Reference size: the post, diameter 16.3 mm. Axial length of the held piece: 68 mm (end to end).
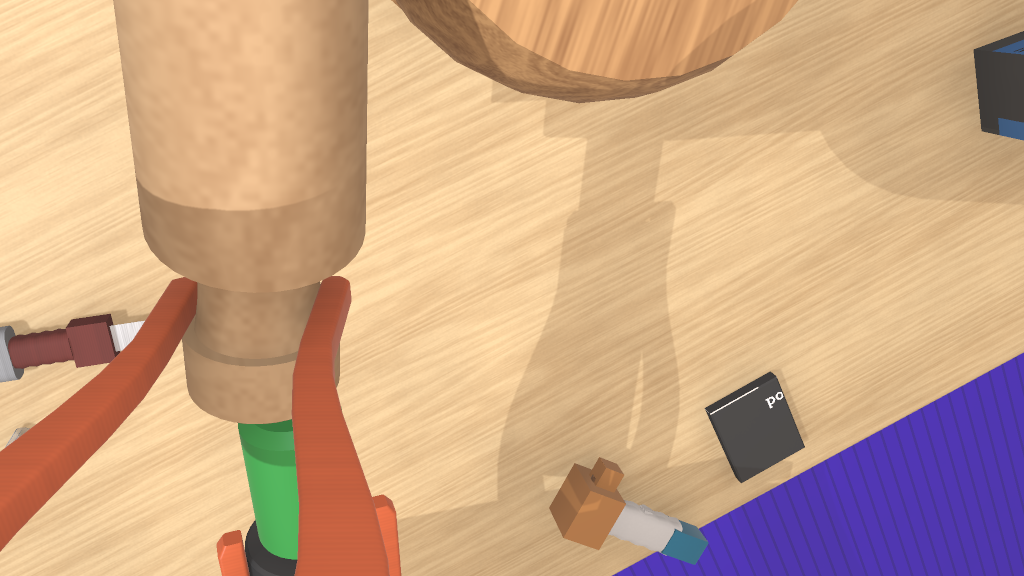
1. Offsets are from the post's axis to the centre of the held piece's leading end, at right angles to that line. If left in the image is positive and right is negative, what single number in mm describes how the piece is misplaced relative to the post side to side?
+2.9 mm

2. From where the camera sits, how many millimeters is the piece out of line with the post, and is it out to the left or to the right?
2.9 mm, to the left

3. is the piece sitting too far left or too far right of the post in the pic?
too far left

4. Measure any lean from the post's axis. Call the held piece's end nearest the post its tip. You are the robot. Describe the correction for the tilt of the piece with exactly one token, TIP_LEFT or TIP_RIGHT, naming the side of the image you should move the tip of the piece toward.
TIP_RIGHT

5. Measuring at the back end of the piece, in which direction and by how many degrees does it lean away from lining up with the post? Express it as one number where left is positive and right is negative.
-5°

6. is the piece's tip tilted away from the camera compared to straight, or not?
yes
